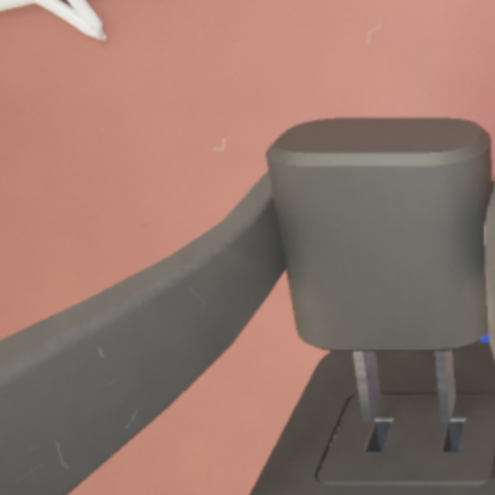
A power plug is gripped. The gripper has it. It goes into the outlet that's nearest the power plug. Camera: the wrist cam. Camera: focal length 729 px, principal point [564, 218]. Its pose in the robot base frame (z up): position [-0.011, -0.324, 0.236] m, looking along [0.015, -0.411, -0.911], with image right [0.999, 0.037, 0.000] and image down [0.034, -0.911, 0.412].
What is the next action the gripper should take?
It's lined up and straight, so guide it straight in.

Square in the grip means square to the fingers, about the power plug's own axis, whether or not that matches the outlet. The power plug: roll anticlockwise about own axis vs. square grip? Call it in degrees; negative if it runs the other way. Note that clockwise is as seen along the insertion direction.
0.0

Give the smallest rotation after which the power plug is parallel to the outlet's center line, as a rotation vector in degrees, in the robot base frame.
[0, 0, 0]

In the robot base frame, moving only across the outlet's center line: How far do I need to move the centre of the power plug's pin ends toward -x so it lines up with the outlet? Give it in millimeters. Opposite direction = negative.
0

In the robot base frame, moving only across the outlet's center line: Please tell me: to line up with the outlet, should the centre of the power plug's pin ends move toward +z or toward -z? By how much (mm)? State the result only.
0 mm

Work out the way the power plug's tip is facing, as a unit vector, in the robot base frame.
[0.04, -1.00, 0.01]

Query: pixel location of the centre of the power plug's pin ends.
[410, 411]

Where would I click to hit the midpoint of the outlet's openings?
[415, 434]

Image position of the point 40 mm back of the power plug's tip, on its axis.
[386, 188]

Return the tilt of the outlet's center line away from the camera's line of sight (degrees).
50.1°

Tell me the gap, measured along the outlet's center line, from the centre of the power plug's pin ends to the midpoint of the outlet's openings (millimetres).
5 mm
